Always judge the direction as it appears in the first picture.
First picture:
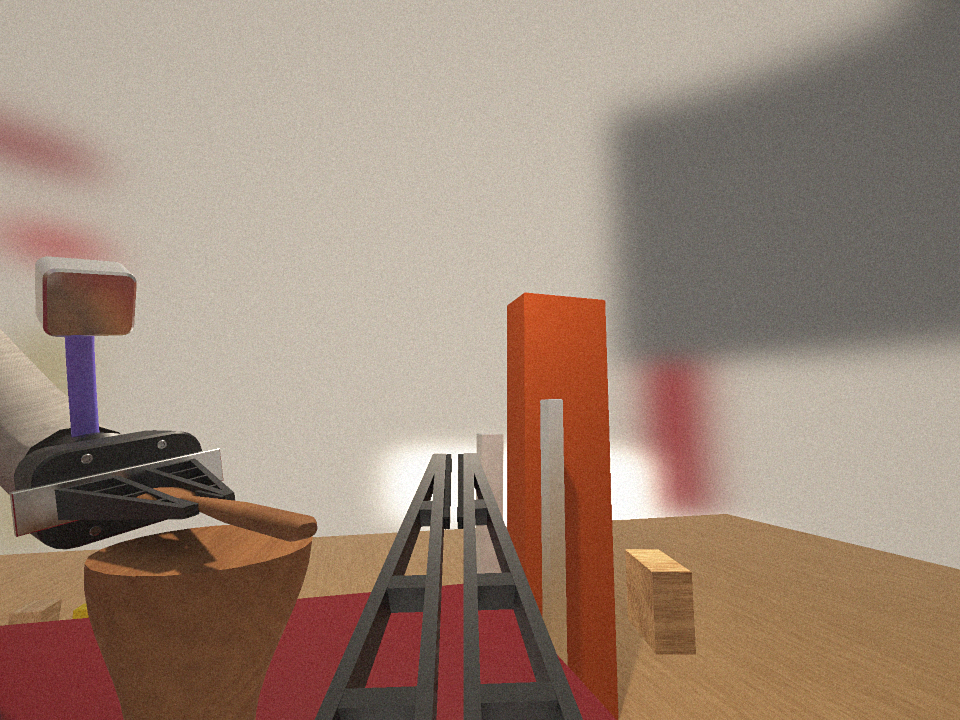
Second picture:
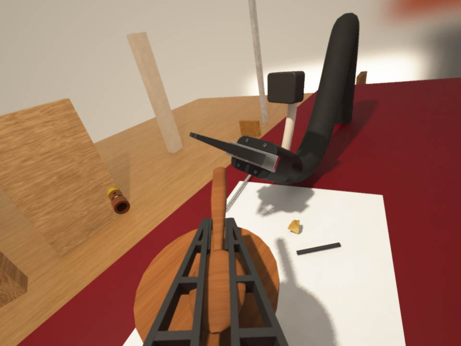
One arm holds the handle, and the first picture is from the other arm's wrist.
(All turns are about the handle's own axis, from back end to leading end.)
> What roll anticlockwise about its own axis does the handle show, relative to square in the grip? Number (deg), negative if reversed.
-11
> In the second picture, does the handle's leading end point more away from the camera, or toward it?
away
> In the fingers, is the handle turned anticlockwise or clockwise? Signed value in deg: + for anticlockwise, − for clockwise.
-11
